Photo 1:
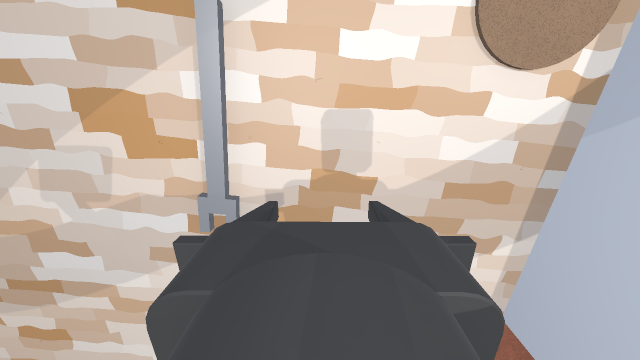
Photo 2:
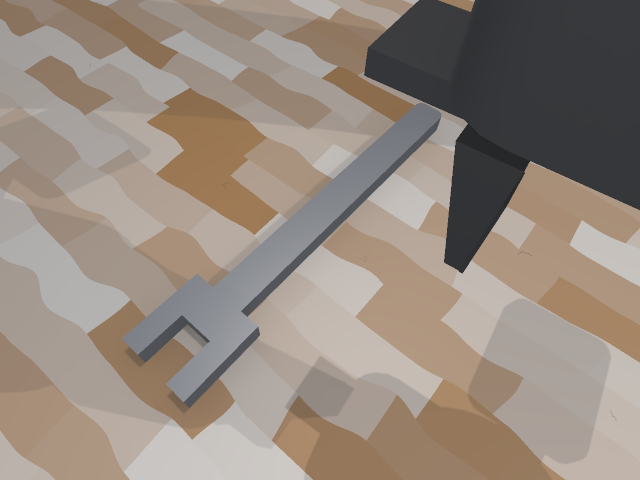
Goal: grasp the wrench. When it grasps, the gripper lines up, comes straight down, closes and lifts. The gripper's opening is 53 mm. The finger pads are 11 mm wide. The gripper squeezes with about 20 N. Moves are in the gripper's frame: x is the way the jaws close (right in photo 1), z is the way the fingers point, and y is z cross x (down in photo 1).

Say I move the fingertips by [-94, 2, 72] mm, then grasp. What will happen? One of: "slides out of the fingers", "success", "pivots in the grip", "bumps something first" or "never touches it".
success
